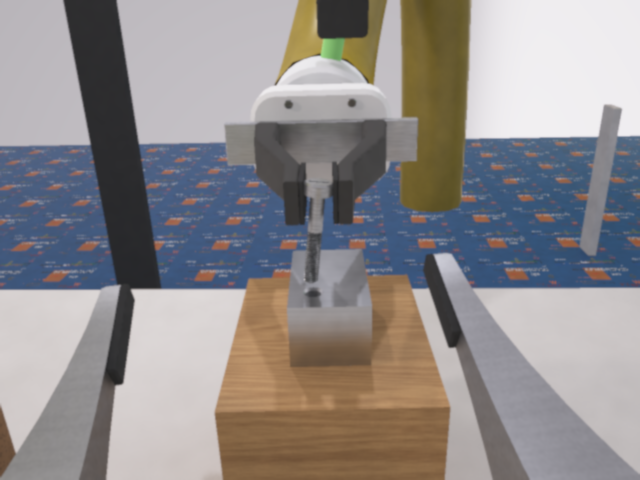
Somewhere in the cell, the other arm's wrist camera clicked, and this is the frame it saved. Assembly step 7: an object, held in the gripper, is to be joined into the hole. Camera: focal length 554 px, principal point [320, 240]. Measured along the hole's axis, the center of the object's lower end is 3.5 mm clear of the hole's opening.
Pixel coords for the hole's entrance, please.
[313, 292]
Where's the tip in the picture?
[310, 280]
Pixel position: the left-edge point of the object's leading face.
[303, 280]
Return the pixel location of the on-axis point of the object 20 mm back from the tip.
[314, 235]
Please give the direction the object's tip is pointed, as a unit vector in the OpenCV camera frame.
[-0.08, 0.92, 0.38]
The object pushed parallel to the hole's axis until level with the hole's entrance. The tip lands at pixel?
[311, 288]
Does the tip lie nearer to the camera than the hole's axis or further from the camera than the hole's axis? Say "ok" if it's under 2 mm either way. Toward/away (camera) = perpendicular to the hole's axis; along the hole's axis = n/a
further
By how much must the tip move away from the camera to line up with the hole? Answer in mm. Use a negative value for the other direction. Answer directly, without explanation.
-3
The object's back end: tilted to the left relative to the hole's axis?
no
